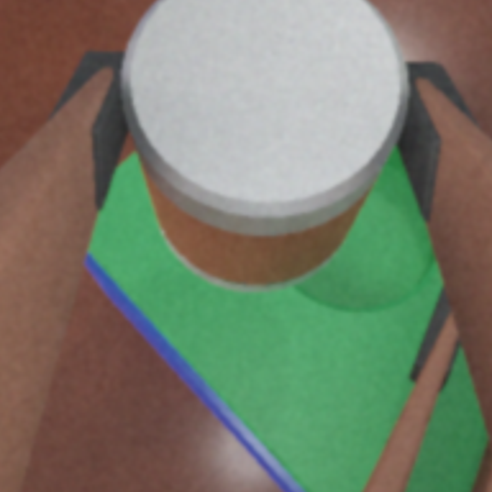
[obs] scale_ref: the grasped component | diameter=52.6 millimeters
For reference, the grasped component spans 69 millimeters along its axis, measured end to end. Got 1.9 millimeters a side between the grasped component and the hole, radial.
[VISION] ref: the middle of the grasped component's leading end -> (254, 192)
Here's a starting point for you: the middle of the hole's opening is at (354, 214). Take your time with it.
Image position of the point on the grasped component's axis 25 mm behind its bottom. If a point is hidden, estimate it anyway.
(257, 158)
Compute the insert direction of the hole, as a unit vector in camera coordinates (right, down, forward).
[-0.02, 0.43, 0.90]
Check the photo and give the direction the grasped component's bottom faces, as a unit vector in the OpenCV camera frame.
[-0.02, 0.43, 0.90]
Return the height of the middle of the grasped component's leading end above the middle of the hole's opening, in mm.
40
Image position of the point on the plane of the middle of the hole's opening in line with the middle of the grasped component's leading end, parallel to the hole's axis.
(251, 233)
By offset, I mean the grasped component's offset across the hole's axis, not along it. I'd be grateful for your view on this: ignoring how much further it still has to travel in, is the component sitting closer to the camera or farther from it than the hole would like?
closer
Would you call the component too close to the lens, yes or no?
Yes
